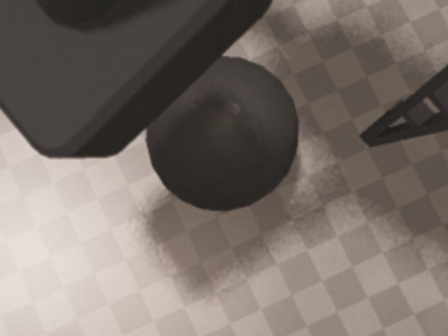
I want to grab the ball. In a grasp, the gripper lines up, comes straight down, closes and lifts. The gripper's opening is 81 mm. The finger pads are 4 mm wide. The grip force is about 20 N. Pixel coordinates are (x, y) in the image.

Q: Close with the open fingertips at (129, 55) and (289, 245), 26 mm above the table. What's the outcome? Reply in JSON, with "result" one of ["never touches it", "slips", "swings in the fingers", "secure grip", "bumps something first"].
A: {"result": "secure grip"}
